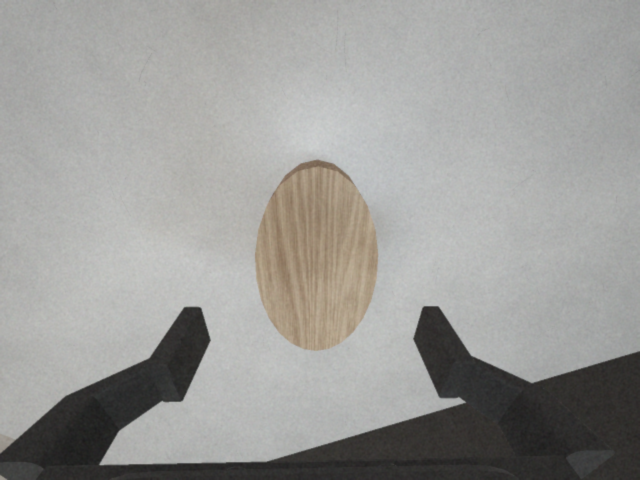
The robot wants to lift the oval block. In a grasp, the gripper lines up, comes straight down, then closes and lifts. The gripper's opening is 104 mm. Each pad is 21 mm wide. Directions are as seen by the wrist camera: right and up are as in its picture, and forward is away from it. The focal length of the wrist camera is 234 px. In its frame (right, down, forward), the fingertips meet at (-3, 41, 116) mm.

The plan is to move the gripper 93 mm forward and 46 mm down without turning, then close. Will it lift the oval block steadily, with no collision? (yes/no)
no

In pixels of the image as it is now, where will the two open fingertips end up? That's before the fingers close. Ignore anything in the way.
(257, 337) and (373, 337)

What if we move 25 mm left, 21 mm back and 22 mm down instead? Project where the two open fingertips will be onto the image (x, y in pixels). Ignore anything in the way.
(120, 396) and (377, 393)

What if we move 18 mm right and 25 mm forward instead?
(256, 309) and (429, 308)
